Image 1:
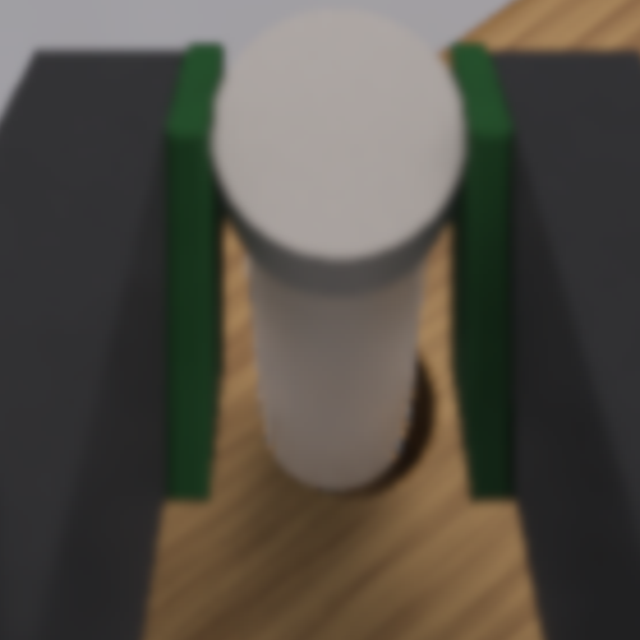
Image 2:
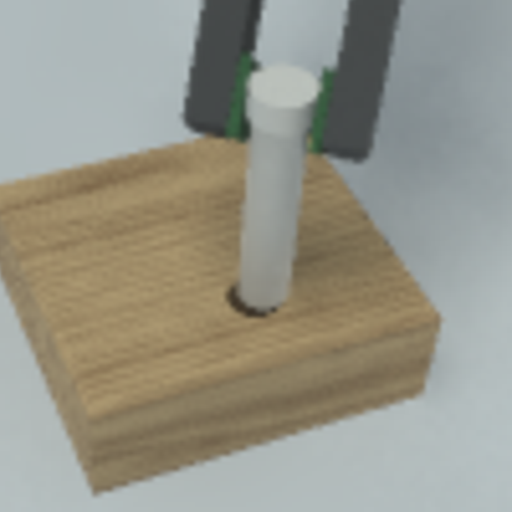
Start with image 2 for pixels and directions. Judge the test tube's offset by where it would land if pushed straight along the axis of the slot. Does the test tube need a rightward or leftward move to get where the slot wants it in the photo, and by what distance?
Leftward, 1.8 mm
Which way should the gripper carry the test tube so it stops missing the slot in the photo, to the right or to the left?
It should carry it to the left.
